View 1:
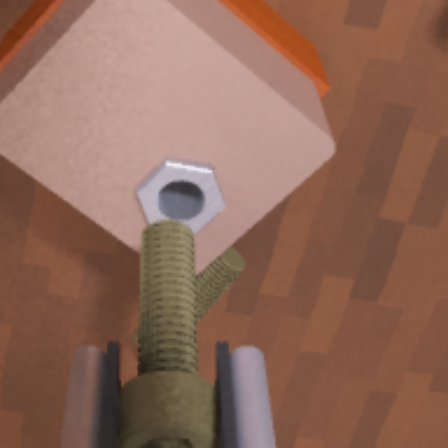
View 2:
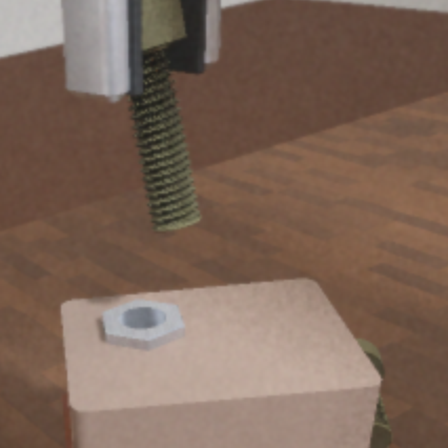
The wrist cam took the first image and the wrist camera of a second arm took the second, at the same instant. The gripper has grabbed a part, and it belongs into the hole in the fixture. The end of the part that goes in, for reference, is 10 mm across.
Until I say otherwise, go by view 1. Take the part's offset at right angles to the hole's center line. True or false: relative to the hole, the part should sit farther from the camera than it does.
True
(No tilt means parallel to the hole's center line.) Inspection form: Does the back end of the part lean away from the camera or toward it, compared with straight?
The back end leans 14.7° away from the camera.
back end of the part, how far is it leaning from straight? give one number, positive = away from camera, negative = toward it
+14.7°
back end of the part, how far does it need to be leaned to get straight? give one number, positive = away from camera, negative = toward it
-14.7°
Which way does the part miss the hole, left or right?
left
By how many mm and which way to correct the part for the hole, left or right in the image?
2.7 mm right
